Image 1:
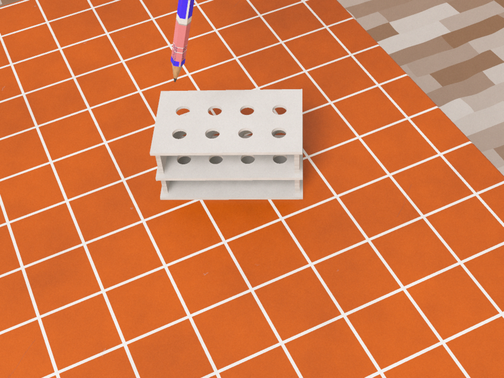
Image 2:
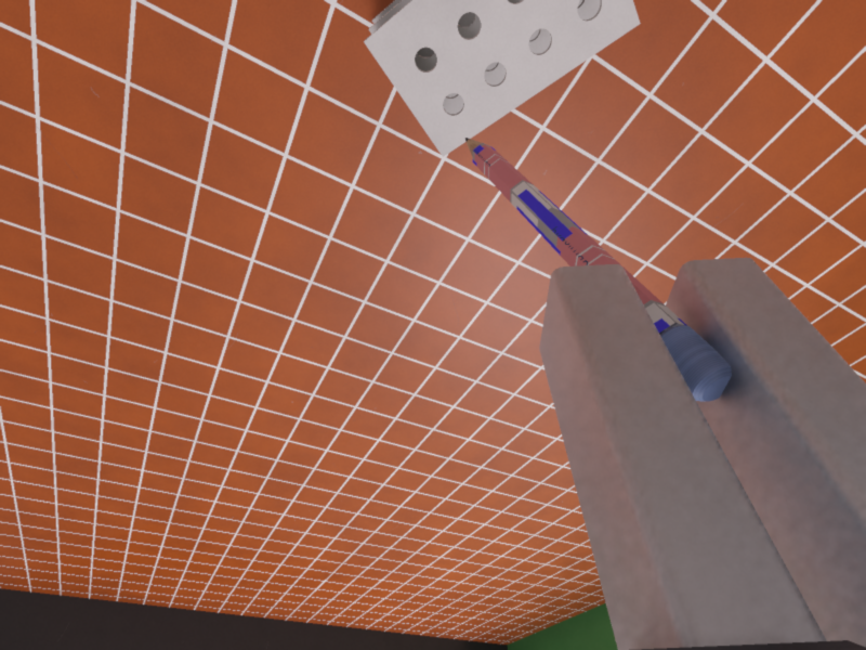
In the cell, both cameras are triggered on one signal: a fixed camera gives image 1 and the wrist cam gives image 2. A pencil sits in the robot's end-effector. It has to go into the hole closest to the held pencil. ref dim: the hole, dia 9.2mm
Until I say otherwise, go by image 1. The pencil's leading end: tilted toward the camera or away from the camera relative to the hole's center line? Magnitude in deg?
Away, 9 degrees
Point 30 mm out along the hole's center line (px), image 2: (457, 130)

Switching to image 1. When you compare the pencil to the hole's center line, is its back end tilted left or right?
Right

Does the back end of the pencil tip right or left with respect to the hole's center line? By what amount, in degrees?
Right, 12 degrees
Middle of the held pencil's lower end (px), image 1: (174, 81)
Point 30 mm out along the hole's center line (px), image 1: (172, 97)
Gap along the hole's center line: 42.2 mm
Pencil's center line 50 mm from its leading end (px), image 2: (524, 196)
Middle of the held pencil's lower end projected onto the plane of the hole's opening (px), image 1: (183, 133)
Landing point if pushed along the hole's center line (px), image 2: (458, 100)
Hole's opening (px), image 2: (453, 104)
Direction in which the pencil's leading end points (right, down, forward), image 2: [-0.28, -0.62, 0.73]
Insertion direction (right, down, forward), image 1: [0.06, 0.65, 0.75]
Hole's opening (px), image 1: (179, 133)
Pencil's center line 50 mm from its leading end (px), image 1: (183, 18)
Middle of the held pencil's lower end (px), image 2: (466, 138)

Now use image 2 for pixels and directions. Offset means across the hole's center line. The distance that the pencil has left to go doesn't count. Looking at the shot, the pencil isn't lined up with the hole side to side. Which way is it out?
Right
